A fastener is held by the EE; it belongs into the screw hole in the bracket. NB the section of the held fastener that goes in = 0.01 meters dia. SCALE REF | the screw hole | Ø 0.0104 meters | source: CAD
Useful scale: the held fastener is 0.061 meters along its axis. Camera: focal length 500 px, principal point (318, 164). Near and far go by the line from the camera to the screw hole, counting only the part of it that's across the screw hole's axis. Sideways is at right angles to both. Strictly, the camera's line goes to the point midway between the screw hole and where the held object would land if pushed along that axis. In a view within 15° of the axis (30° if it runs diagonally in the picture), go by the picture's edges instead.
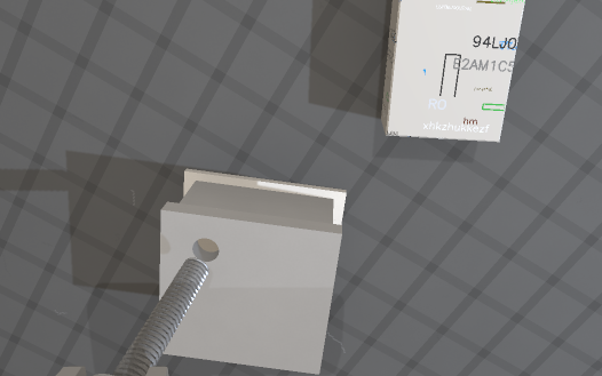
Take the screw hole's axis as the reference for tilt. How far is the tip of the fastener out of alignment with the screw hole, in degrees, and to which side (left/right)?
4 degrees, right
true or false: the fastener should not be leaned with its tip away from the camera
false
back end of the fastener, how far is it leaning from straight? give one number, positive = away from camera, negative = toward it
+17°
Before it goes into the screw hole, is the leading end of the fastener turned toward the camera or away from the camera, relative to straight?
toward
